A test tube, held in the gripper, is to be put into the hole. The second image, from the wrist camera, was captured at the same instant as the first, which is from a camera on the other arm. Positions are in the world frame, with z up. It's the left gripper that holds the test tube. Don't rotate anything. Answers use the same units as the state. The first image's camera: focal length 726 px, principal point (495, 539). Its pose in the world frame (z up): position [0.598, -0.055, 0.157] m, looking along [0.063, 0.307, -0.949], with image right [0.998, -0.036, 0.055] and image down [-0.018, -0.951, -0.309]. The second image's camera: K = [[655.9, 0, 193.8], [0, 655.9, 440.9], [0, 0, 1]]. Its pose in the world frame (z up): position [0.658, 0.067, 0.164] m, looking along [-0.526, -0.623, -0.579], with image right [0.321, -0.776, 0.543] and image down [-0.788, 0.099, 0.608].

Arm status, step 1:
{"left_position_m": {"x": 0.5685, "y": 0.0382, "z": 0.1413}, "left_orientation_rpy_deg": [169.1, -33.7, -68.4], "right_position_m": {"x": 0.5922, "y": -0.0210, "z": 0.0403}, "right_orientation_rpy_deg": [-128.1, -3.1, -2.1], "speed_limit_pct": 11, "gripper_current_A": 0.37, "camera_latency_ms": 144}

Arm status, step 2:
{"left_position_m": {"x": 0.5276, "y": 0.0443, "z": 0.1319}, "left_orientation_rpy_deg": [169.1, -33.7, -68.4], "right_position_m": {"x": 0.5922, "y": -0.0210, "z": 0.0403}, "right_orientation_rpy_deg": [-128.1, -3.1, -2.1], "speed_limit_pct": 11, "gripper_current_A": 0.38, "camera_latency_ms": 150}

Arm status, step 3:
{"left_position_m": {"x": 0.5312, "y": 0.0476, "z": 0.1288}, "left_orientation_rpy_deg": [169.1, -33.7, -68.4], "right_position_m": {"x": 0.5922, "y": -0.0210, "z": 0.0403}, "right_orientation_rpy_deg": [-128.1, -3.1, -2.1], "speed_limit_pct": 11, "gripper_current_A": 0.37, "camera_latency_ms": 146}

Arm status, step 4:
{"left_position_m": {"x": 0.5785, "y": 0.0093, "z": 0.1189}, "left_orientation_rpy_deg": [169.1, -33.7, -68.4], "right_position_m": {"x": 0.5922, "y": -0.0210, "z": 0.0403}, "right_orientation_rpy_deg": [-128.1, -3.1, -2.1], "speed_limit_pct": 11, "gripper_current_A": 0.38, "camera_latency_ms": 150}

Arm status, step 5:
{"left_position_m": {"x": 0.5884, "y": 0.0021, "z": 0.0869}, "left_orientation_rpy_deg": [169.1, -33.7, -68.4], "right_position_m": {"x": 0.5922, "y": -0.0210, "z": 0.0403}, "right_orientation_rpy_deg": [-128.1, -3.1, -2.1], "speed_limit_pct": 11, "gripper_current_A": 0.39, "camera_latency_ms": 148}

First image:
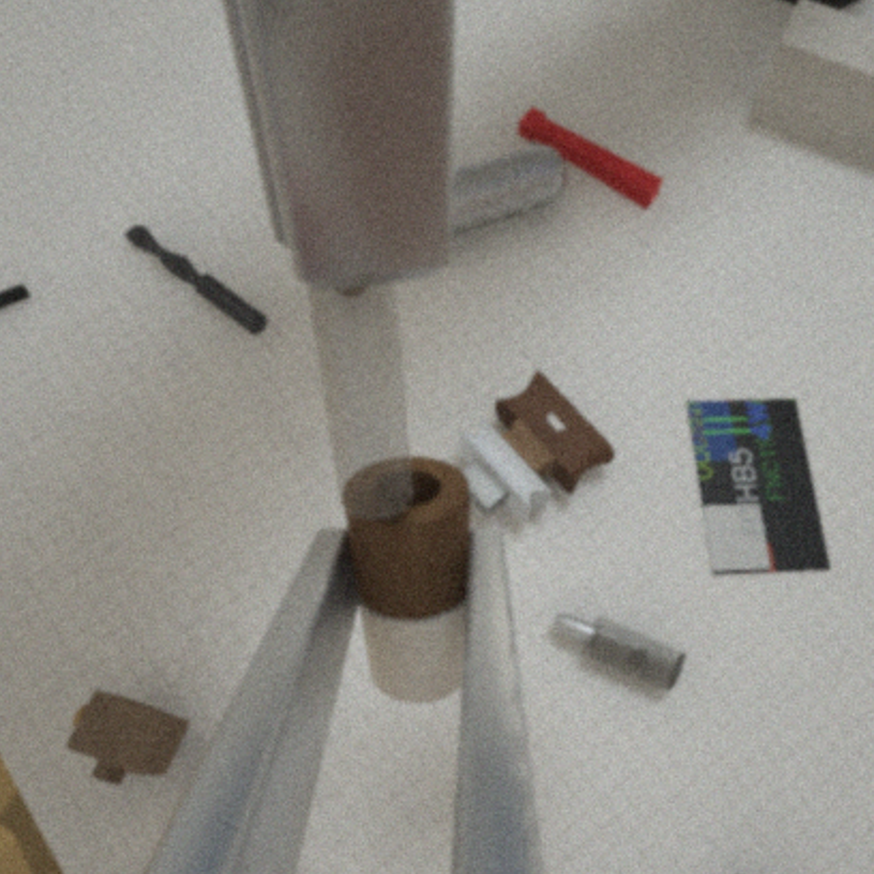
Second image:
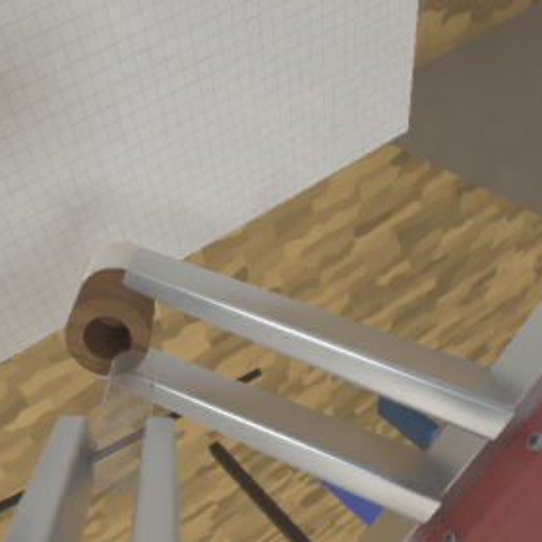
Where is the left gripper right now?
{"x": 0.5884, "y": 0.0021, "z": 0.0869}
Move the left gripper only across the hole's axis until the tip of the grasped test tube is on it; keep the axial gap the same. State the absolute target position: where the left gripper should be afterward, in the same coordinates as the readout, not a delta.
{"x": 0.5921, "y": 0.0083, "z": 0.0827}
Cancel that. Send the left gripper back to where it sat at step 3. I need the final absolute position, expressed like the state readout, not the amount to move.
{"x": 0.5312, "y": 0.0476, "z": 0.1288}
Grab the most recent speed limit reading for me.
11%
